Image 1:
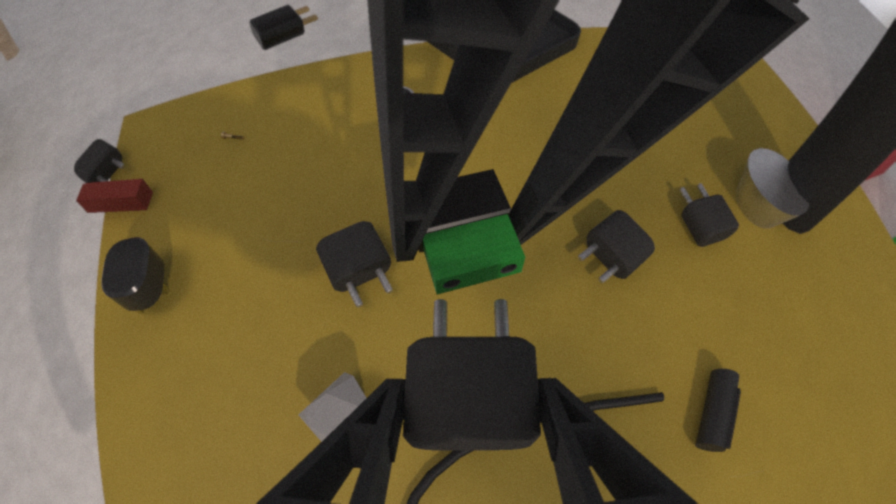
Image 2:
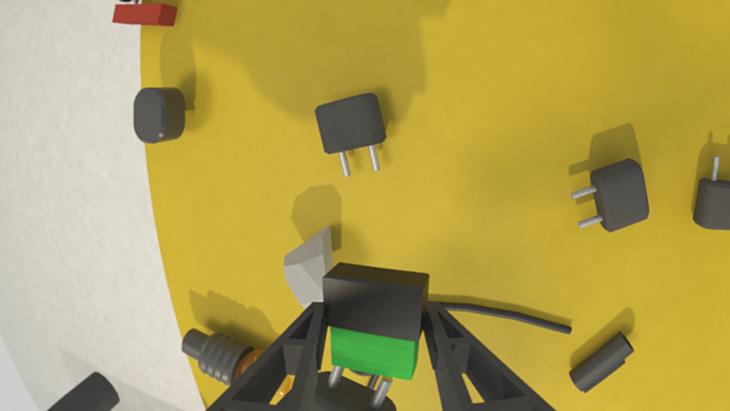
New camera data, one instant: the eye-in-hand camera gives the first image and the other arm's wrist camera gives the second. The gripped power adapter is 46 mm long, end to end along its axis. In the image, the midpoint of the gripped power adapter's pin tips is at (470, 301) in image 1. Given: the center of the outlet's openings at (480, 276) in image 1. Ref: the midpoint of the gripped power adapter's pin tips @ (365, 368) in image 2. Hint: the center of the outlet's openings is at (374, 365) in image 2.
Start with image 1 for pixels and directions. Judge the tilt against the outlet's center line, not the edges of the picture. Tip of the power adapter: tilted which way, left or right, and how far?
16° to the right

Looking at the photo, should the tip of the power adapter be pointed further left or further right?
It should be pointed further left.

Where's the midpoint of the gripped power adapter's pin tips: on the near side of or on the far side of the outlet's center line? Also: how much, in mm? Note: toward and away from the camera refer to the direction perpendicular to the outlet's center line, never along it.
Far side, 3.3 mm

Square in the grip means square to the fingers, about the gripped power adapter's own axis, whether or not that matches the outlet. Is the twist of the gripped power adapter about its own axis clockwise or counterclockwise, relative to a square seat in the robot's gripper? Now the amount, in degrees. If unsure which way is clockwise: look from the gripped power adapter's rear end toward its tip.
0 deg

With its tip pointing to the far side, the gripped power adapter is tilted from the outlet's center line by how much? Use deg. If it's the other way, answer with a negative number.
7

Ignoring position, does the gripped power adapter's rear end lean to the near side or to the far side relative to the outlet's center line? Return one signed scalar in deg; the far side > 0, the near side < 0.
-7

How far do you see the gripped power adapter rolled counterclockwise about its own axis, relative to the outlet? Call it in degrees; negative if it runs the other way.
0
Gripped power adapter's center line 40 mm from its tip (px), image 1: (471, 426)
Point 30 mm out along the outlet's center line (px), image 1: (511, 363)
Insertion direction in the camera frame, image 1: [-0.27, -0.82, 0.51]
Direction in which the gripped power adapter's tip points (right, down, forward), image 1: [0.01, -0.82, 0.57]
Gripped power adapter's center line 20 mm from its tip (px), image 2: (350, 402)
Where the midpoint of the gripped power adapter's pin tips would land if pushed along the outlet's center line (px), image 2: (365, 356)
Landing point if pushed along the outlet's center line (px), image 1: (465, 286)
